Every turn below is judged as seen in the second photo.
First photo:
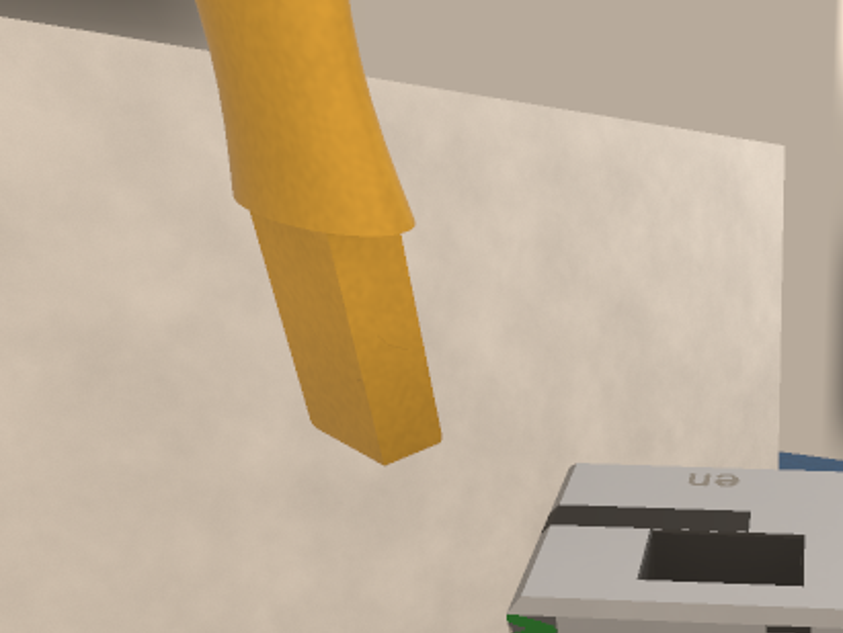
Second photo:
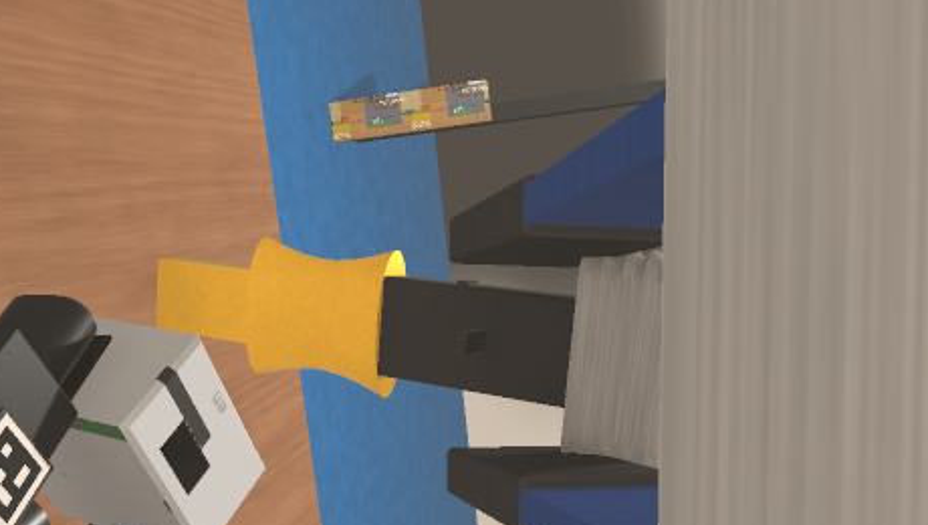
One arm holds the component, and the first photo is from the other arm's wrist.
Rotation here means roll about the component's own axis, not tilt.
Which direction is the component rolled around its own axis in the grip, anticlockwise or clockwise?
anticlockwise
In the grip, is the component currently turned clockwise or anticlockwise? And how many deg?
anticlockwise, 6 degrees
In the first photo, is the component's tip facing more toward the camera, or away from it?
away
